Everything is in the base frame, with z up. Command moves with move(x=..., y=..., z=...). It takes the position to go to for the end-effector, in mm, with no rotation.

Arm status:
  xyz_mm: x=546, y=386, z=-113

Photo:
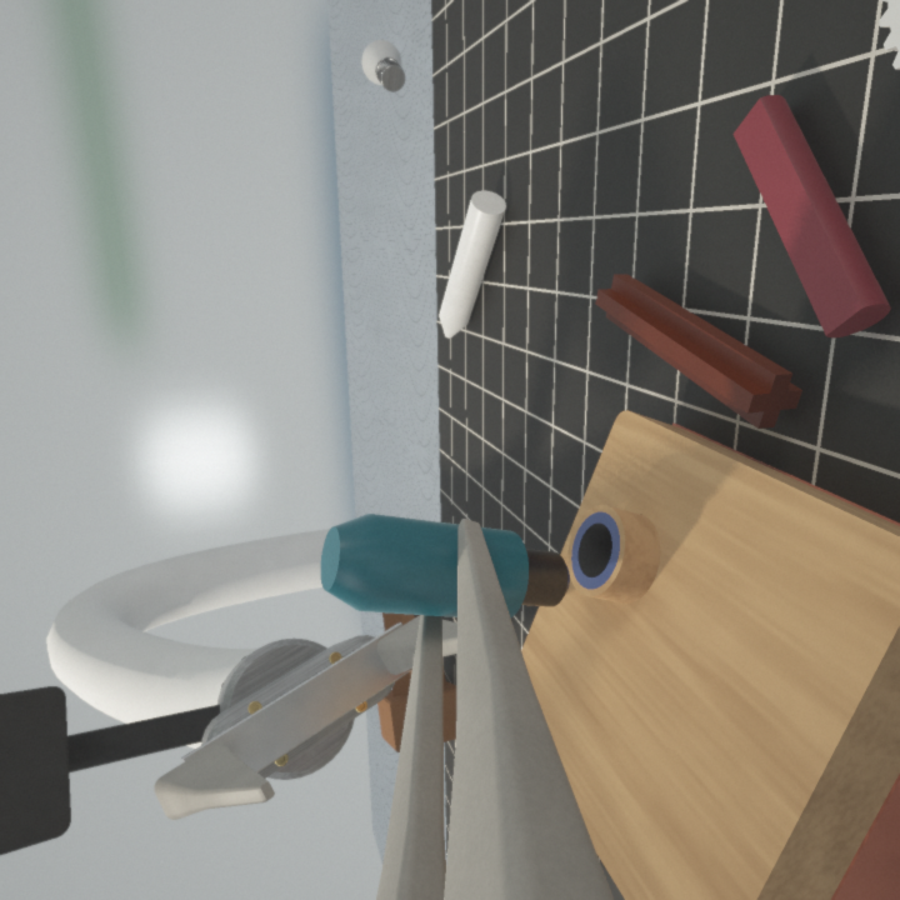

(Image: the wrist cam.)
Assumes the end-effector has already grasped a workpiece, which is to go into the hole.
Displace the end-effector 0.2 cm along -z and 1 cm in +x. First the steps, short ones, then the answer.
Now at x=546, y=386, z=-113
Move by x=10, y=0, z=-2
x: 546 + 10 = 556
y: 386 + 0 = 386
z: -113 - 2 = -115
Final answer: move(x=556, y=386, z=-115)
